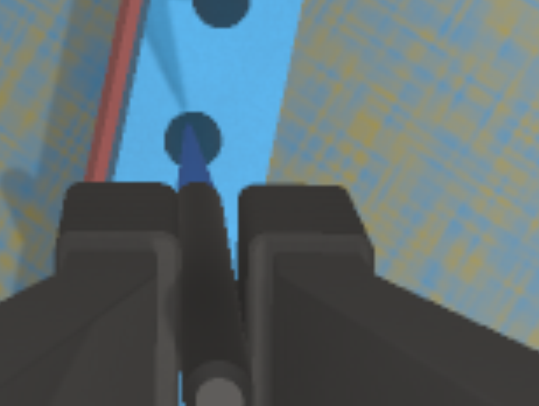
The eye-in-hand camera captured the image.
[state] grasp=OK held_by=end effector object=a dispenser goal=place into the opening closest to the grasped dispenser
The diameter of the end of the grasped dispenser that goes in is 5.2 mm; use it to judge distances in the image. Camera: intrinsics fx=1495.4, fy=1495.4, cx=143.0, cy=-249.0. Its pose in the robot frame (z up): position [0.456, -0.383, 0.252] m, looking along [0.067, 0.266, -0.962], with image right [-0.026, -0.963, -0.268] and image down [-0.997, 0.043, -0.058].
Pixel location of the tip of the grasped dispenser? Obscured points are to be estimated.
(188, 127)
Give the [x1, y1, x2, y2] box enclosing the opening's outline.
[163, 111, 221, 169]
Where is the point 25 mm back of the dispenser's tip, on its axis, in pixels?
(194, 178)
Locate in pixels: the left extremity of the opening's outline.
(163, 140)
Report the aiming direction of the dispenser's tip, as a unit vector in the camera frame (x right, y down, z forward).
[0.00, 0.00, 1.00]
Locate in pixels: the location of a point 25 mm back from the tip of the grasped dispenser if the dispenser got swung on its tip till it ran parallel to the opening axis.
(194, 178)
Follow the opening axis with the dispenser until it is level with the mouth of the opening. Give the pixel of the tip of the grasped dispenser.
(187, 120)
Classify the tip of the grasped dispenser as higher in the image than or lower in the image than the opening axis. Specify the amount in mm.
2.8 mm higher
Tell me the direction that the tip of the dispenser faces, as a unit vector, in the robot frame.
[0.06, 0.26, -0.96]
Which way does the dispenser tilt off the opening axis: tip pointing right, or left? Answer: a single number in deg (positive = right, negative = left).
0
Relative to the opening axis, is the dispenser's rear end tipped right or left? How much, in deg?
0°
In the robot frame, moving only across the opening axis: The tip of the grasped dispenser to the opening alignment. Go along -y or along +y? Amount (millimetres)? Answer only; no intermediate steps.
0.6 mm -y
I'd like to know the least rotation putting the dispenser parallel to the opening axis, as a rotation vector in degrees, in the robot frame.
[0, 0, 0]
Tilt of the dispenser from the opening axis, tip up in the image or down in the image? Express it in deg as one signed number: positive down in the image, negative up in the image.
0
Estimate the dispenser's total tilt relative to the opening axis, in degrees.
0
